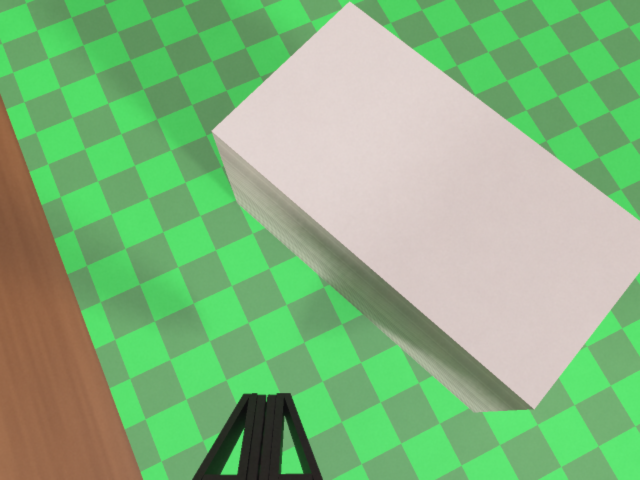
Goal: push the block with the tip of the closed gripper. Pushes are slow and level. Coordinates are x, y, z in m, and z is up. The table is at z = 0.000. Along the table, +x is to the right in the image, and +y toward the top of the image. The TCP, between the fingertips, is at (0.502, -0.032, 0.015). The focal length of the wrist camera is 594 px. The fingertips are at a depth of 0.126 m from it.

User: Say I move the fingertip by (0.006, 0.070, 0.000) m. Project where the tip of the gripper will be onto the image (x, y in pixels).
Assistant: (298, 108)

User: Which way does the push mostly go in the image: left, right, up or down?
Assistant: up

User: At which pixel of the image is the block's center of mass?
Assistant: (415, 218)

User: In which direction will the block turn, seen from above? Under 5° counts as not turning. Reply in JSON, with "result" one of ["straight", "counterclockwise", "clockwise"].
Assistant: {"result": "clockwise"}

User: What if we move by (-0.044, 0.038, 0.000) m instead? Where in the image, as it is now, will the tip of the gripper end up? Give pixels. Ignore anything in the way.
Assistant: (82, 231)

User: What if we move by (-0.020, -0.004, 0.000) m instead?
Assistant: (169, 422)

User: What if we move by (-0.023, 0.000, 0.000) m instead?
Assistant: (157, 403)
